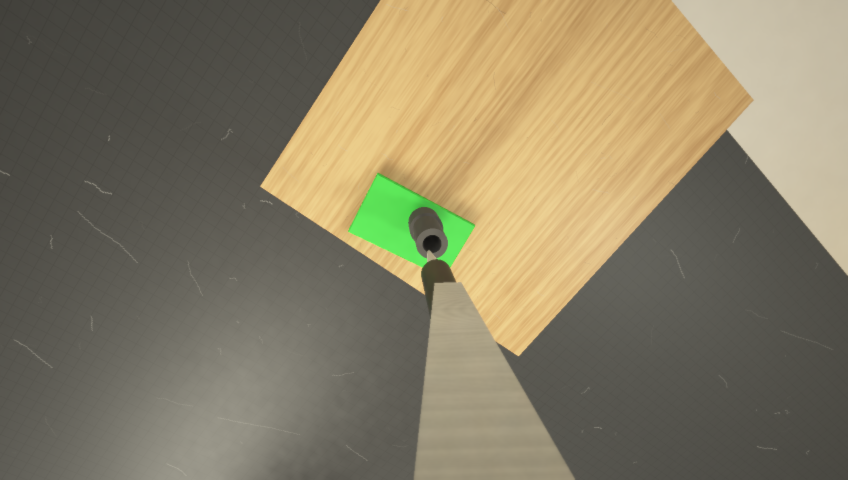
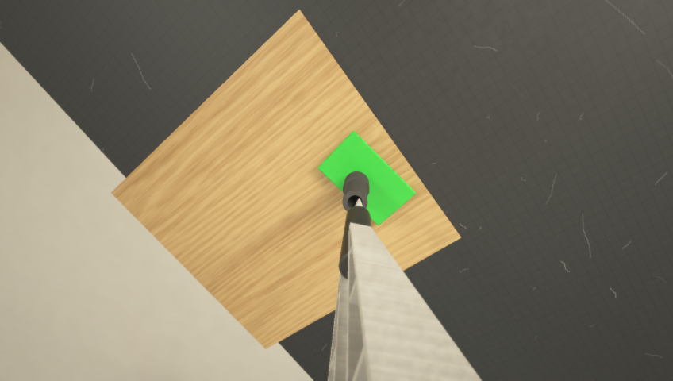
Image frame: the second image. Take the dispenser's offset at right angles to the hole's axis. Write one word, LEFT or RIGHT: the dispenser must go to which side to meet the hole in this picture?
LEFT
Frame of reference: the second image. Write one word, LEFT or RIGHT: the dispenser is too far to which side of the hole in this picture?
RIGHT
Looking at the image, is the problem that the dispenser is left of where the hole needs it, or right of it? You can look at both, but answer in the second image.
It's right of it.
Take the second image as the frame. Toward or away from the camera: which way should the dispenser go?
Away from the camera
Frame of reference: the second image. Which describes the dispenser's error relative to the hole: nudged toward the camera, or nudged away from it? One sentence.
It's nudged toward the camera.
